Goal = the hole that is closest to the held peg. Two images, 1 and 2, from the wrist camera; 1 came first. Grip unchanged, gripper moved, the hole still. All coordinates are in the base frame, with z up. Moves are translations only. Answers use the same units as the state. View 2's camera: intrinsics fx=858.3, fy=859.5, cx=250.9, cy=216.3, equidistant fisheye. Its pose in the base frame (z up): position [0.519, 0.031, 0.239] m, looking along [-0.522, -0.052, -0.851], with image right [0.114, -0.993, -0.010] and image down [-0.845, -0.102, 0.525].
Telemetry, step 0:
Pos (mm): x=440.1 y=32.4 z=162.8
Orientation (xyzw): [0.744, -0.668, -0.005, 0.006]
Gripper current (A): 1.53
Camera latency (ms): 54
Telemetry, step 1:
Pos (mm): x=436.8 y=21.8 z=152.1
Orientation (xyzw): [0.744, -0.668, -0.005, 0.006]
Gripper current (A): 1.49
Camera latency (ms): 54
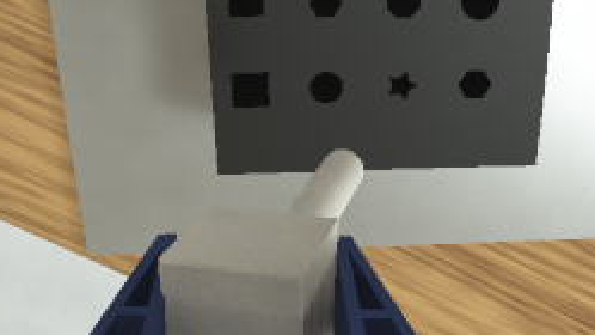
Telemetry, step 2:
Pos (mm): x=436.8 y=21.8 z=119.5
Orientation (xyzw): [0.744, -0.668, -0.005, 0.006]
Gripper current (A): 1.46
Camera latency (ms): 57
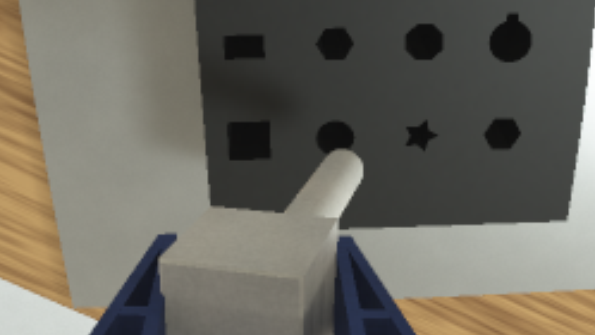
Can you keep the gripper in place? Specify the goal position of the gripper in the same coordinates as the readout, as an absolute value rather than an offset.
x=436.8 y=21.8 z=119.5
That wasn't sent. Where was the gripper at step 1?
x=436.8 y=21.8 z=152.1
